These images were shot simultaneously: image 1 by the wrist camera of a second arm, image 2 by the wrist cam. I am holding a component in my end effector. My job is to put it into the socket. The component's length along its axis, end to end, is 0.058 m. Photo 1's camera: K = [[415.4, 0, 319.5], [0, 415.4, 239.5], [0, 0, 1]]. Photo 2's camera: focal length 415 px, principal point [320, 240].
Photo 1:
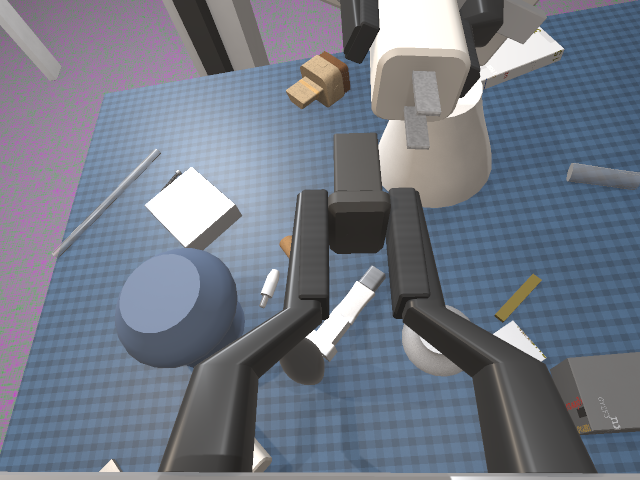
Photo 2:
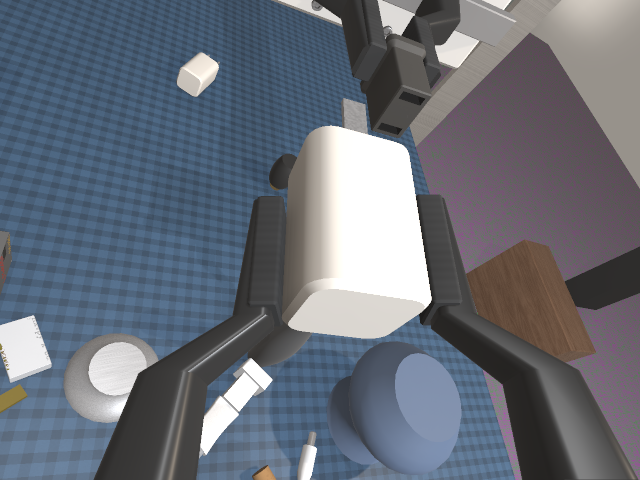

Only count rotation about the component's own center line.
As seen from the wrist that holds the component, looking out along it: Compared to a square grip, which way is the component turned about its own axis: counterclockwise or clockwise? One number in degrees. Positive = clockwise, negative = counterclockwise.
20

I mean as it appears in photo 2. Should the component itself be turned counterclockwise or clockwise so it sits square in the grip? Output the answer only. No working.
counterclockwise

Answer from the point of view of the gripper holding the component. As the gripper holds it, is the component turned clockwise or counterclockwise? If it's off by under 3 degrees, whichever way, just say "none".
clockwise

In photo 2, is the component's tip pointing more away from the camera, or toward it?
away

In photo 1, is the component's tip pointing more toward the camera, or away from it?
toward
